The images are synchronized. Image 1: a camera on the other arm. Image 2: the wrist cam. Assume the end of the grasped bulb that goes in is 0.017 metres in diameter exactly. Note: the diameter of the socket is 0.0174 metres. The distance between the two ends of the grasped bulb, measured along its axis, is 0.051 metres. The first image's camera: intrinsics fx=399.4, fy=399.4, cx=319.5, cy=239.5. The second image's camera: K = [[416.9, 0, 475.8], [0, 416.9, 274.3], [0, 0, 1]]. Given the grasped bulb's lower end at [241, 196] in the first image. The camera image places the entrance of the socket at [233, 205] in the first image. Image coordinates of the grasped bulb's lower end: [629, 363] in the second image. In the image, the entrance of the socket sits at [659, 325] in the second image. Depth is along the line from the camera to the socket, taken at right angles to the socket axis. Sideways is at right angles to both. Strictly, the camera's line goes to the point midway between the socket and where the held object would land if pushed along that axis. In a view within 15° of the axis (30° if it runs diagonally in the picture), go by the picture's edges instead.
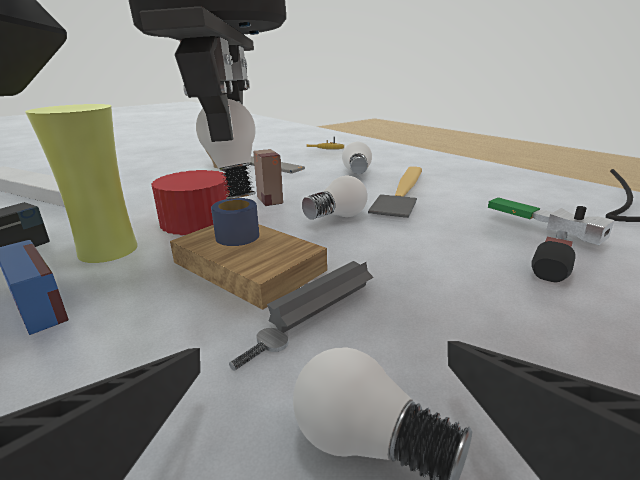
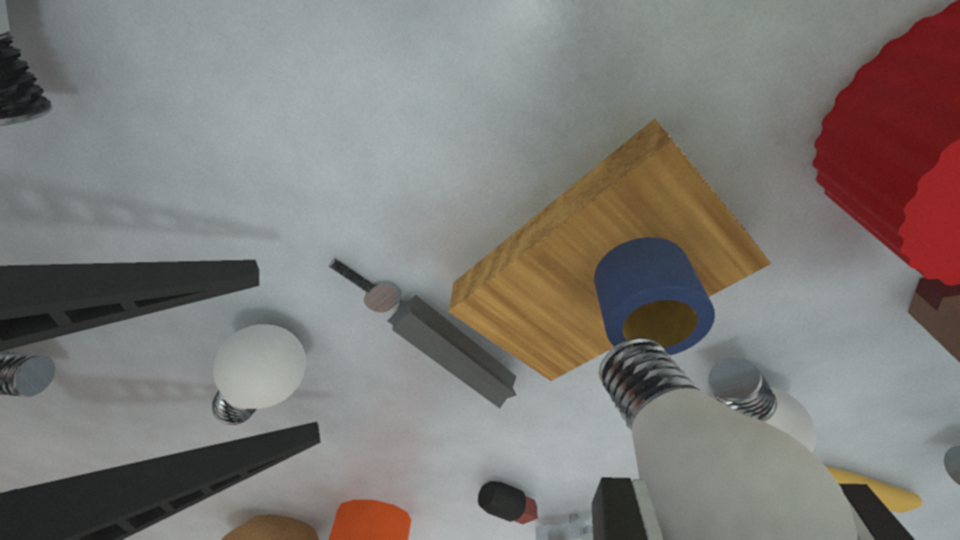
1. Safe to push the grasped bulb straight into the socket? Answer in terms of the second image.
No. Swing the grasped bulb's rear end 17° left and 2° away from the camera, pivoting on its leading end. Move the grasped bulb 9 mm right and 2 mm toward the camera. Then slide it straight in.
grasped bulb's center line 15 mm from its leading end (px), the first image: [235, 169]
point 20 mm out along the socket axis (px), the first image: [229, 170]
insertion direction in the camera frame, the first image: [0.02, 0.91, 0.42]
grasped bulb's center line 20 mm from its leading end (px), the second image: [678, 430]
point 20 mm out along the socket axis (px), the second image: [685, 396]
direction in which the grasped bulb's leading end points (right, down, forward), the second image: [-0.18, -0.50, 0.85]
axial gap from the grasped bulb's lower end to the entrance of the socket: 7 mm
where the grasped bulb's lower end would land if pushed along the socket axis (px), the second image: [623, 340]
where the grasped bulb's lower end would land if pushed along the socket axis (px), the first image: [242, 209]

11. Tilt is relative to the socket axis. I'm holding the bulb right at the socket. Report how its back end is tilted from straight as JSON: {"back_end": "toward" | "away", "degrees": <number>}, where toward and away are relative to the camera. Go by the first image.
{"back_end": "away", "degrees": 16}

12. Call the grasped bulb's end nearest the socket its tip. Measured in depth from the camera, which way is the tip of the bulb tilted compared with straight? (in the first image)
Toward the camera
